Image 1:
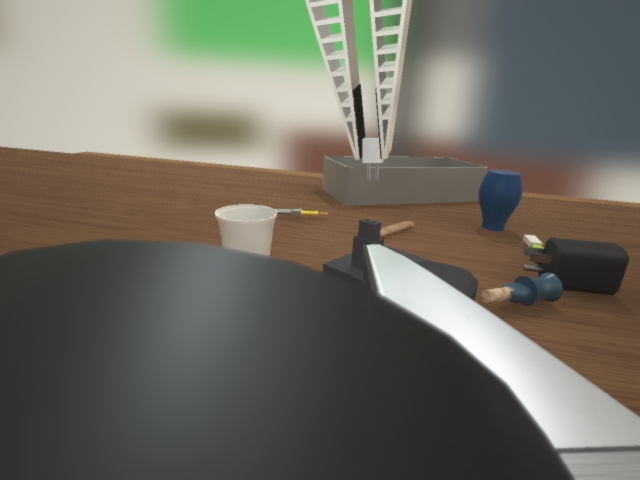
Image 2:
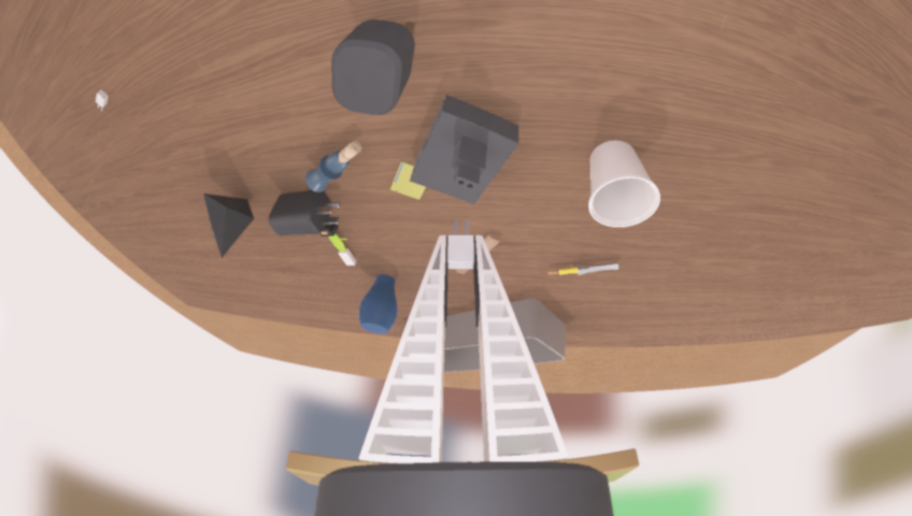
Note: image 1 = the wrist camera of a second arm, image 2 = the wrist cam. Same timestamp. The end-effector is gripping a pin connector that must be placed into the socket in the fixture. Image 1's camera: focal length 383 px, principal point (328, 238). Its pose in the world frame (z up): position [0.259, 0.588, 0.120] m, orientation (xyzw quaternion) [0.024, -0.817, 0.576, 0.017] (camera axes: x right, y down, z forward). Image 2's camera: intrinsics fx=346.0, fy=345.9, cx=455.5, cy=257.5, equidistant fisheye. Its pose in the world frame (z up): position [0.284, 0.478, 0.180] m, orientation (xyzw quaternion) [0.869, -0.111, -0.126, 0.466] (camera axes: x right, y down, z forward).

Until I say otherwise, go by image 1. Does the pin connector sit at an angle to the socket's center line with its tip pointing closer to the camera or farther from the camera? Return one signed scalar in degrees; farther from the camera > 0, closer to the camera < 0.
-2
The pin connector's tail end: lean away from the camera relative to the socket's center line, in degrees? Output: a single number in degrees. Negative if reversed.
2
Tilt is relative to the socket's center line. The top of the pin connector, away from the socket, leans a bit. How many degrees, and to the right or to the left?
5° to the left
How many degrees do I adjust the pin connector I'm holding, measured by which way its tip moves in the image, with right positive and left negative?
-5°
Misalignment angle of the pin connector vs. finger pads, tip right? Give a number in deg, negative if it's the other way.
-1
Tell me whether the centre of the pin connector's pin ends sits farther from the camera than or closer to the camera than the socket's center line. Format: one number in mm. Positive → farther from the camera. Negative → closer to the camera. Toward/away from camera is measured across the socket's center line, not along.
-1
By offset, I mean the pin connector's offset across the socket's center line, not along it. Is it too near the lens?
Yes
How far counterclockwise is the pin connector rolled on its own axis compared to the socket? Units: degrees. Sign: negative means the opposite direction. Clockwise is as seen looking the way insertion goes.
23
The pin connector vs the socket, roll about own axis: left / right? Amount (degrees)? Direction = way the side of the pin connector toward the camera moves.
23° right
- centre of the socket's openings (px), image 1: (370, 221)
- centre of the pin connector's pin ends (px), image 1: (373, 179)
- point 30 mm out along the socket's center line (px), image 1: (374, 173)
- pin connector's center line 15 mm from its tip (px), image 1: (373, 154)
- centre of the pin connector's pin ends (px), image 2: (461, 221)
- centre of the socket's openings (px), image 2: (465, 184)
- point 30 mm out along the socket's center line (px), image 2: (459, 229)
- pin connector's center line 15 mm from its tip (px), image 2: (460, 247)
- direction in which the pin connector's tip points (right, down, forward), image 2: [0.02, -0.85, 0.53]
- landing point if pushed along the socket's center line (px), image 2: (466, 182)
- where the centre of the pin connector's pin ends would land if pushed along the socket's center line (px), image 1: (369, 221)
